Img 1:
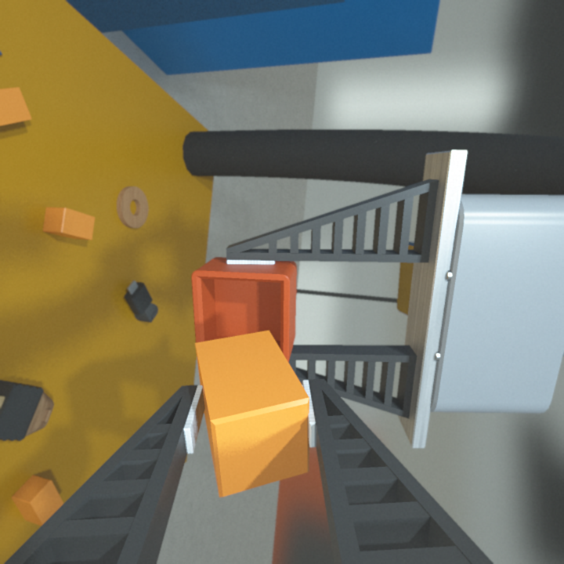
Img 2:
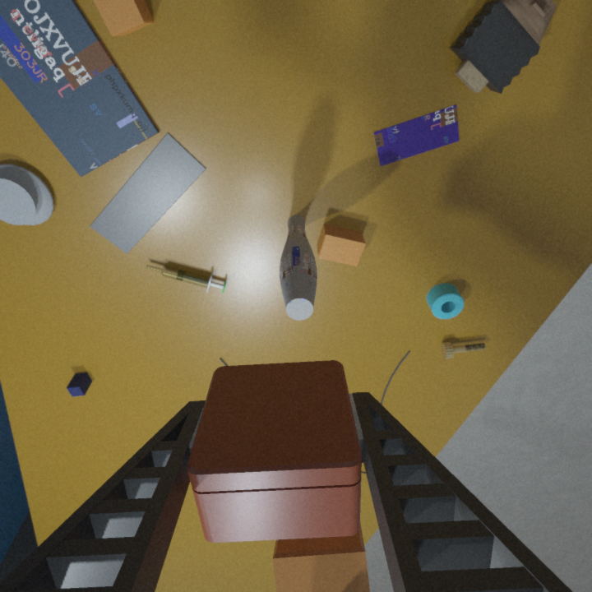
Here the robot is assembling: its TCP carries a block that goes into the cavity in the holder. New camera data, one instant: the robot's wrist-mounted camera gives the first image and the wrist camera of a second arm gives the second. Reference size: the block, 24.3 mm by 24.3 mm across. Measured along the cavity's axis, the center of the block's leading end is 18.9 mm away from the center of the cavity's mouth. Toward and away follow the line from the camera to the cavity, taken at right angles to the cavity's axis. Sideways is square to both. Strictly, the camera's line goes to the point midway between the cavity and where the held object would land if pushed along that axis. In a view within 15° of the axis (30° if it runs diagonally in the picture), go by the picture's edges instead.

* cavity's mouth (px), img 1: (240, 320)
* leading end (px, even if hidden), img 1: (235, 366)
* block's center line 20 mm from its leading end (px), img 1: (248, 403)
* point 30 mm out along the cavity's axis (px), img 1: (215, 357)
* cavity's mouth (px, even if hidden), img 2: (282, 472)
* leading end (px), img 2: (318, 524)
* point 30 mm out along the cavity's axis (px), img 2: (289, 539)
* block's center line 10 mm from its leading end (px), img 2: (322, 558)
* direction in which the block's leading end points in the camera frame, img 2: [-0.12, -0.99, 0.00]
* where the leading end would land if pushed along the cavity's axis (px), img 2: (316, 479)
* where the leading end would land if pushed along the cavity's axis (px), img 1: (248, 342)
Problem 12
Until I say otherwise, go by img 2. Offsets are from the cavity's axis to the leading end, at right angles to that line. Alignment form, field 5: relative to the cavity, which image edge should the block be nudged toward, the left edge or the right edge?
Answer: Left edge
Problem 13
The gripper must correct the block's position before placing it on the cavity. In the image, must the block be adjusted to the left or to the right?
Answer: To the left
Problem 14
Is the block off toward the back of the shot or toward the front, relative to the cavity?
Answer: Toward the front
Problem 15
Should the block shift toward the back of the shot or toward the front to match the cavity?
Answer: Toward the back
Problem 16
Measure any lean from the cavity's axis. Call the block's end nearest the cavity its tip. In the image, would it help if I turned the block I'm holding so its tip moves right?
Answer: Yes
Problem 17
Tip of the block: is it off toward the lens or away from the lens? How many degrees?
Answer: Away from the lens, 26°
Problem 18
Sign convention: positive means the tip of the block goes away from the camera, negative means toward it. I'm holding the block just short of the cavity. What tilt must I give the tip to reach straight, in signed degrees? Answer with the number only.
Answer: -26
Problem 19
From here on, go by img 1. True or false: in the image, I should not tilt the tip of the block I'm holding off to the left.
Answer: True
